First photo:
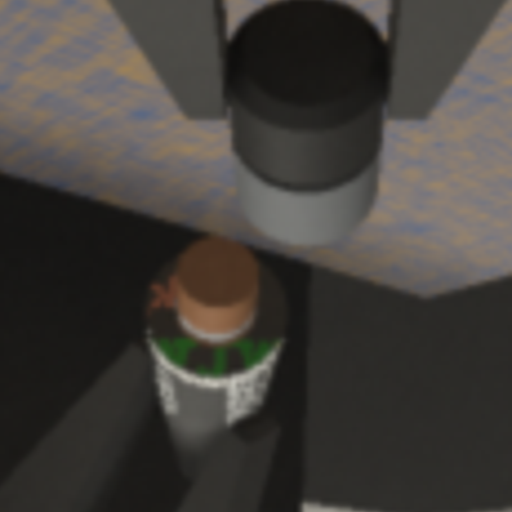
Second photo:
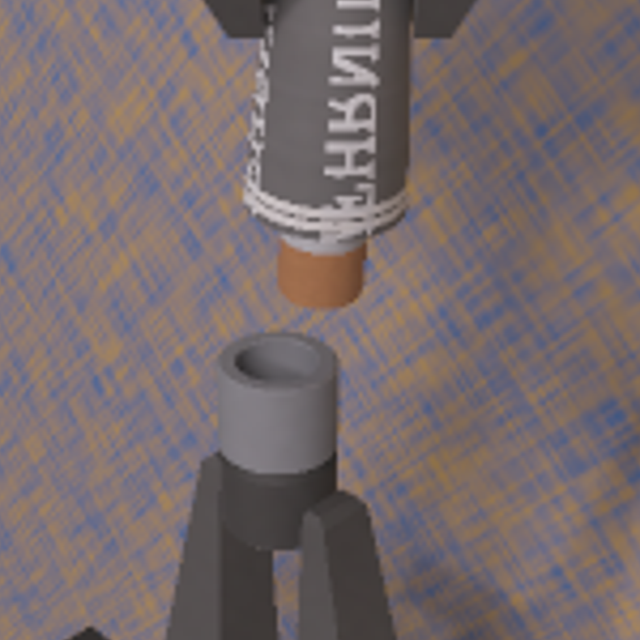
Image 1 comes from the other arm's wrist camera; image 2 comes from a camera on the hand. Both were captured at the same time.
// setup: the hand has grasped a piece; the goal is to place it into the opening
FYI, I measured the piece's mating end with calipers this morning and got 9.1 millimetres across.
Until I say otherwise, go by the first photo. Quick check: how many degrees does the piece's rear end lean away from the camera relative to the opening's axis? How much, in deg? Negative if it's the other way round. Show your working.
Tip at (218, 271)
50 mm back along its center line: (210, 425)
If it were straight, that would be at (239, 419)
The difference has a component of 4.4 px toward the camera
At about 6.63 px/mm, that's 4.4 / 6.63 = 0.7 mm
Its rear end leans asin(0.7 / 50) = 1° that way, so its tip points away from the camera
Answer: -1
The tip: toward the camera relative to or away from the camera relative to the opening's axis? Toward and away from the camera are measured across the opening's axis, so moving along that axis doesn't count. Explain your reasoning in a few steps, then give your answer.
The first photo: tip at (218, 271), opening at (307, 183)
The second photo: tip at (320, 287), opening at (277, 359)
Let g be the gap along the axis, d the offset away from the first photo's camera, and s the offset to the right in the first photo
s ≈ -10.0 mm
In the first photo it looks 9.6 mm out along the axis: 0.48 g - 0.88 d - 0.07 s = 9.6
In the second photo it looks 7.5 mm out along the axis: 0.86 g + 0.33 d + 0.39 s = 7.5
Solving: g = 14.2 mm, d = -2.4 mm
Answer: toward
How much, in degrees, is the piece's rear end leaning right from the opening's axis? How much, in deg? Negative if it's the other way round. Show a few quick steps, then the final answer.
Tip at (218, 271)
50 mm back along its center line: (210, 425)
If it were straight, that would be at (239, 419)
The difference has a component of 28.7 px left
At about 7.0 px/mm, that's 28.7 / 7.0 = 4.1 mm
Its rear end leans asin(4.1 / 50) = 5° that way, so its tip points right
Answer: -5
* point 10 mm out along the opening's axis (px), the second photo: (276, 283)
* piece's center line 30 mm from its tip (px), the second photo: (338, 18)
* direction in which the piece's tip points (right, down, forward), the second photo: [-0.08, 0.87, 0.50]
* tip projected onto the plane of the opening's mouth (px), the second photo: (319, 401)
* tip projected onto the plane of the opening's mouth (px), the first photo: (209, 212)
